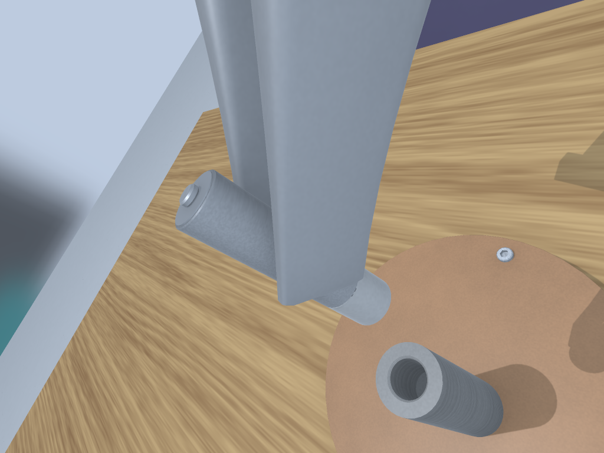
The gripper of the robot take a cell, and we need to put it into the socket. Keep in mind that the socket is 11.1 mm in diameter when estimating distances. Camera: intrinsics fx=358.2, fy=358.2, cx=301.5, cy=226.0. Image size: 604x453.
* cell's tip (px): (371, 301)
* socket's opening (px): (407, 378)
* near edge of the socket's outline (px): (424, 388)
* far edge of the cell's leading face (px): (355, 295)
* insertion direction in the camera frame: [0.64, 0.45, 0.62]
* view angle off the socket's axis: 28°
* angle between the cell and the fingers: 50°
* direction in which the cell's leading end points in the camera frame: [0.71, 0.47, 0.53]
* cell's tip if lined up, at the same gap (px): (330, 346)
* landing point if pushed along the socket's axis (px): (439, 344)

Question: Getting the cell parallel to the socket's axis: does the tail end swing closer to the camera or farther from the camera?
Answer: closer

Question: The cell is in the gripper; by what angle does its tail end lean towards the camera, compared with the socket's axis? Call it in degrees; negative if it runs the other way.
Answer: -7

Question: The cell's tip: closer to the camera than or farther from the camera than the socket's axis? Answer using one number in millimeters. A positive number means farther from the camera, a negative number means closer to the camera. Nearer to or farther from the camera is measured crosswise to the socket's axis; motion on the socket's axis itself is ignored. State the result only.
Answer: -4.9
